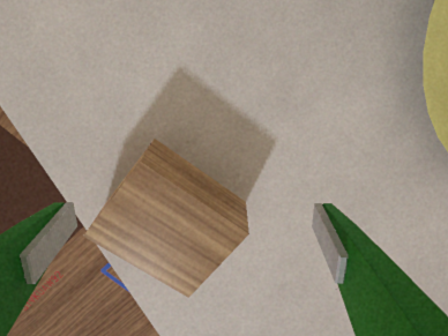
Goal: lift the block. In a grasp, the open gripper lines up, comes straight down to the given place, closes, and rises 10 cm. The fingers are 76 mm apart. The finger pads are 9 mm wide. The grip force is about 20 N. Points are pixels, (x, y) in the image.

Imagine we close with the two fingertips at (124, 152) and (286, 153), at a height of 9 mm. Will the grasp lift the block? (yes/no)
no
